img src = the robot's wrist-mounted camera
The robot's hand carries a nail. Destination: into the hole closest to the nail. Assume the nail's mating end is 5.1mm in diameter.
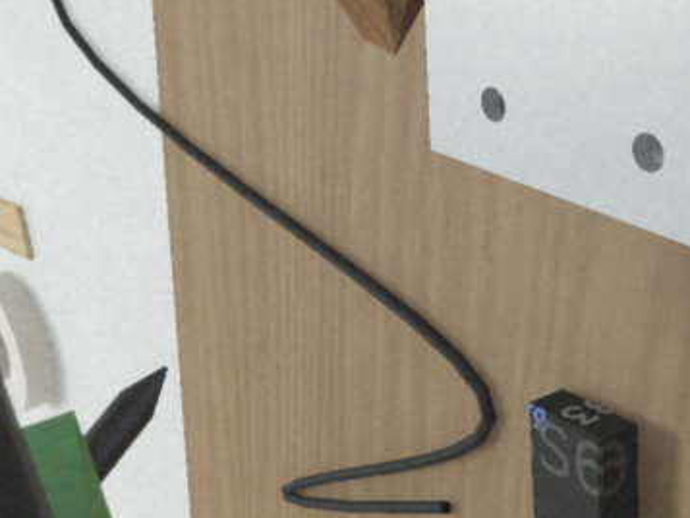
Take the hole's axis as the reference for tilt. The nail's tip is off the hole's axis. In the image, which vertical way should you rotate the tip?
Down

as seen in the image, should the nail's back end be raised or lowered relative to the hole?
it should be raised.

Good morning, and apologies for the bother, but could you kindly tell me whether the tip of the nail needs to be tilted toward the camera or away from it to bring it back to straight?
Toward

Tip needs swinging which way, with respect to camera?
Toward the camera.

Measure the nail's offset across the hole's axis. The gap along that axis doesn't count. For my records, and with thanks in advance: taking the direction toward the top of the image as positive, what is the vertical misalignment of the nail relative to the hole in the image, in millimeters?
-5 mm

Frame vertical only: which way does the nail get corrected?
Toward the top

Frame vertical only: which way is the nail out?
Toward the bottom

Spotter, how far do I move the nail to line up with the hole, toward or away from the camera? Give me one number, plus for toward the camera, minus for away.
+4 mm

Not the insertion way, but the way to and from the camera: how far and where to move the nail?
4 mm closer to the camera

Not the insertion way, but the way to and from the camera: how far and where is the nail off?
4 mm too far from the camera
